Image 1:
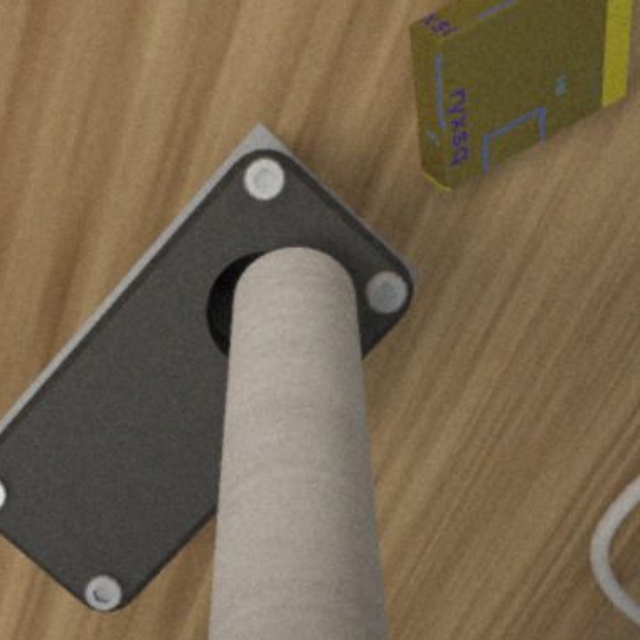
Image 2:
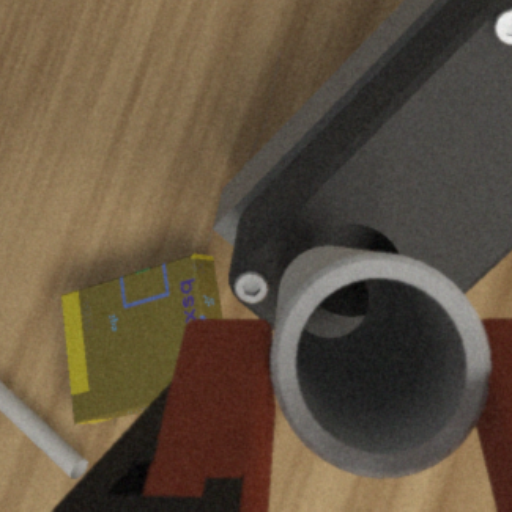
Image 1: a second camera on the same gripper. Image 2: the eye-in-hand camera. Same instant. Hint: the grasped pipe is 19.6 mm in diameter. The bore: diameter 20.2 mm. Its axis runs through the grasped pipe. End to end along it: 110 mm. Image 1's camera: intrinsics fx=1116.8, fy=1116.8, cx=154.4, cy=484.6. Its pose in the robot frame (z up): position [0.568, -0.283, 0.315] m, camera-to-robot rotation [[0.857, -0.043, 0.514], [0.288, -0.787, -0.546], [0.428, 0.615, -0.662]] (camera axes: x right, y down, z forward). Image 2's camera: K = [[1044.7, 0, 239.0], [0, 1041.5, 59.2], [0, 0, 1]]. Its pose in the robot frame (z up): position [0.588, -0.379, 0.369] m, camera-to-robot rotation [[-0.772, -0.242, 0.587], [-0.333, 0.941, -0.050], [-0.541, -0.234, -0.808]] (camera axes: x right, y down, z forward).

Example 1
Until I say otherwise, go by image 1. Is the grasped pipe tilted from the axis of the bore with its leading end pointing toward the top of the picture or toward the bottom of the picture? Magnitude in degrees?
24° up
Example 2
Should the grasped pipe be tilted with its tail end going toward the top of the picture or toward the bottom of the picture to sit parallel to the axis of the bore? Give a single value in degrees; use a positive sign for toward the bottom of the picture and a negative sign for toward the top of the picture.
-24
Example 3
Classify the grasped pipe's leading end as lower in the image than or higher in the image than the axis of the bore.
Higher
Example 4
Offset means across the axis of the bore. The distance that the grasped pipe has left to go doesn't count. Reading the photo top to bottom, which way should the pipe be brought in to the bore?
Toward the bottom
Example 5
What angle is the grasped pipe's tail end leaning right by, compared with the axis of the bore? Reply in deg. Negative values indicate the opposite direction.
-1
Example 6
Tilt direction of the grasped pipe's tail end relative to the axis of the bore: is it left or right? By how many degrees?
1° left
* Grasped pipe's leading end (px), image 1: (294,302)
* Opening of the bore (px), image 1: (265,312)
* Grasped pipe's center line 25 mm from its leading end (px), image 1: (295,388)
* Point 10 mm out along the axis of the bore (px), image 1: (266,318)
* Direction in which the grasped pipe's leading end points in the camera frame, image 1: [0.09, -0.63, 0.77]
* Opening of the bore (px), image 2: (351,271)
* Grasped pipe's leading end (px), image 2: (329,297)
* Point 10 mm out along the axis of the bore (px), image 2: (353,294)
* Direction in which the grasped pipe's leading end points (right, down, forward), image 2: [0.04, 0.17, 0.98]
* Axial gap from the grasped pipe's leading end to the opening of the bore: 7.1 mm
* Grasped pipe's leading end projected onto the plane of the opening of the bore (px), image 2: (328,280)
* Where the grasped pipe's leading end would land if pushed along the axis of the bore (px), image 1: (292,298)
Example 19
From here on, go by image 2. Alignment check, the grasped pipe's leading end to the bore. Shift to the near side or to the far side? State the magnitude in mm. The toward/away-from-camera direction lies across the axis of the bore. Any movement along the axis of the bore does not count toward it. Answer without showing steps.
2.0 mm to the near side
